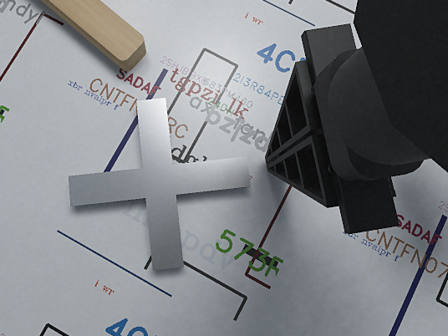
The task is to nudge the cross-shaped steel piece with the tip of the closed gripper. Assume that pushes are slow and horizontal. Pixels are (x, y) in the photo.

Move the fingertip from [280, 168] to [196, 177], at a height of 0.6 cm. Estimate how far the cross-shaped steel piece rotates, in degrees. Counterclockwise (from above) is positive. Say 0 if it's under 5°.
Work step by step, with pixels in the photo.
In the photo, it goes mostly left.
The center of mass is at [159, 181].
The push's line passes through the center of mass.
Pushing left, through the center of mass, slides it with almost no turn.
Answer: 0
